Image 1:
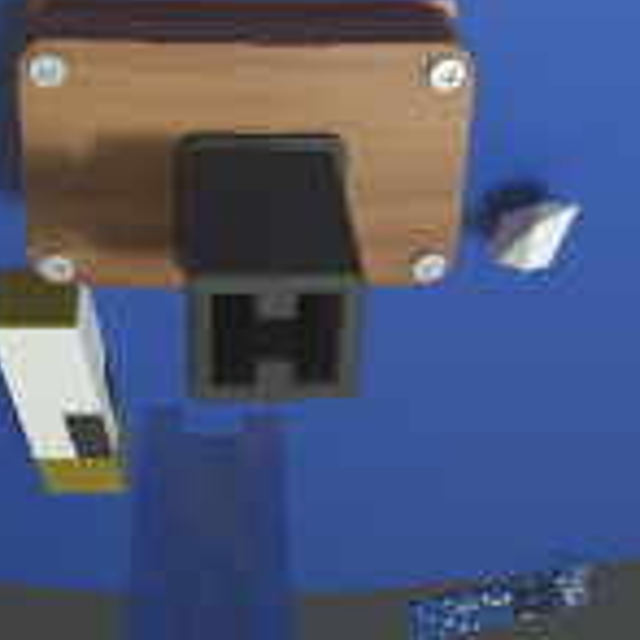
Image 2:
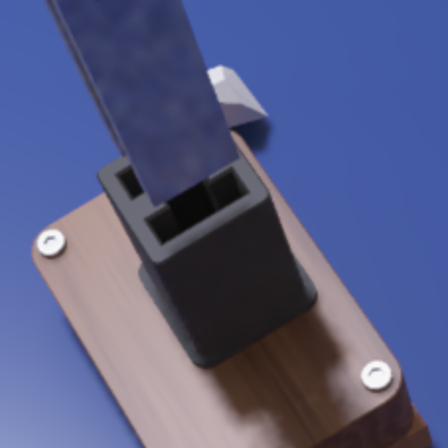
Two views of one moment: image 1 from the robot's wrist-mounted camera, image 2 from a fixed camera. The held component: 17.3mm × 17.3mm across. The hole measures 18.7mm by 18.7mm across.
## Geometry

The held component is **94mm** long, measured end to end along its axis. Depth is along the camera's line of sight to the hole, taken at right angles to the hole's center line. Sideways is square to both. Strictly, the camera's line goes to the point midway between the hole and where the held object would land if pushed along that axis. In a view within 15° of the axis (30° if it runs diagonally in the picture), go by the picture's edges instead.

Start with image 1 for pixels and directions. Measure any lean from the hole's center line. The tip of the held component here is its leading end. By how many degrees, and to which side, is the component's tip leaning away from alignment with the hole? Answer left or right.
2 degrees, right

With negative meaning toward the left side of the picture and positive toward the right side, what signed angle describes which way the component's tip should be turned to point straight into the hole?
-2°

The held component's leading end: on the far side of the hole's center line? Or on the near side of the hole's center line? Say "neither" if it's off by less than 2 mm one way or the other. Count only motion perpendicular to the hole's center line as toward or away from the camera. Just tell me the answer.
neither

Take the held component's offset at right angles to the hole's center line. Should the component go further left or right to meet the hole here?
right

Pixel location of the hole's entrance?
(275, 342)

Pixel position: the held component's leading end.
(212, 453)

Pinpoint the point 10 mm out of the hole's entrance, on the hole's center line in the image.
(280, 383)

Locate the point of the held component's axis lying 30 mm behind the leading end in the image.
(210, 621)

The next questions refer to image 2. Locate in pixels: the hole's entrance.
(181, 183)

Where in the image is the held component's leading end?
(174, 147)

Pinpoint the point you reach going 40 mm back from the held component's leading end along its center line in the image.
(117, 15)

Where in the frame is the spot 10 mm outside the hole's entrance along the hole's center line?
(168, 155)

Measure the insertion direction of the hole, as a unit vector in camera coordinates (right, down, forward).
[0.20, 0.39, 0.90]

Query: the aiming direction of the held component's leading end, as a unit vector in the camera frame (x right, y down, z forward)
[0.18, 0.36, 0.92]

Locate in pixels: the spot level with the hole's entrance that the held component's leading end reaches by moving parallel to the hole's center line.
(206, 219)

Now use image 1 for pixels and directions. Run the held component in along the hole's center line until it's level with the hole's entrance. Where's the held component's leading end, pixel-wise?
(208, 343)

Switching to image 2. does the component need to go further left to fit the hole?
yes
